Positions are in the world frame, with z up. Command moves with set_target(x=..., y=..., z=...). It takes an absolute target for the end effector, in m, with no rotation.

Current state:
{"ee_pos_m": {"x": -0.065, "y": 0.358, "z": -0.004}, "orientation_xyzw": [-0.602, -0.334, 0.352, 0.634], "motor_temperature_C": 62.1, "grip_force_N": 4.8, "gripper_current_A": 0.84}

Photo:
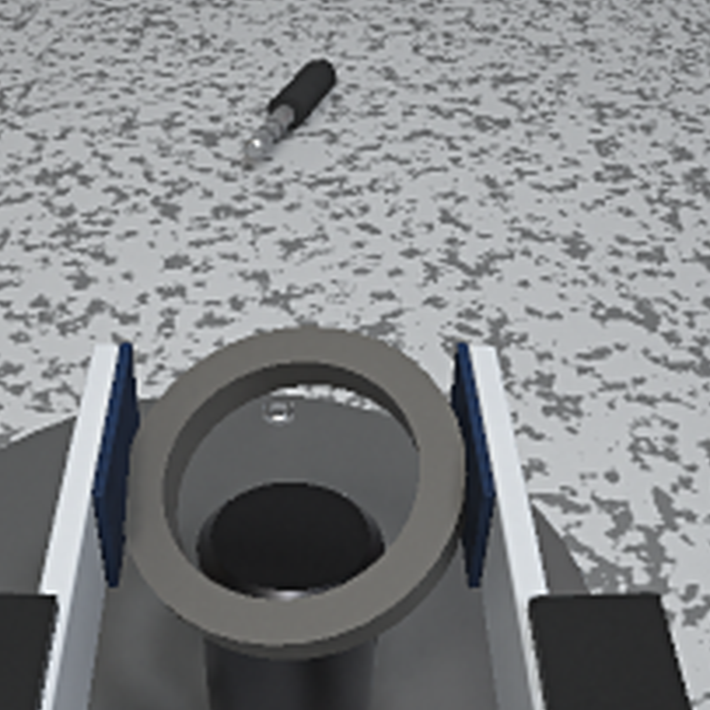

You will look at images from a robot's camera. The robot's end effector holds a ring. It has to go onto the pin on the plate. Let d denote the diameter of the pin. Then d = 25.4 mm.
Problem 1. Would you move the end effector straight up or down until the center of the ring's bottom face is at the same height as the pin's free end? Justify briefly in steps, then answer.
Now at {"x": -0.065, "y": 0.358, "z": -0.004}
Move by {"x": 0.000, "y": 0.000, "z": -0.010}
x: -0.065 + 0.000 = -0.065
y: 0.358 + 0.000 = 0.358
z: -0.004 - 0.010 = -0.014
Final answer: set_target(x=-0.065, y=0.358, z=-0.014)
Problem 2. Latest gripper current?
0.84 A
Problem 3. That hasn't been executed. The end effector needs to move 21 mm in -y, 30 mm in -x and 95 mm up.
set_target(x=-0.095, y=0.337, z=0.091)
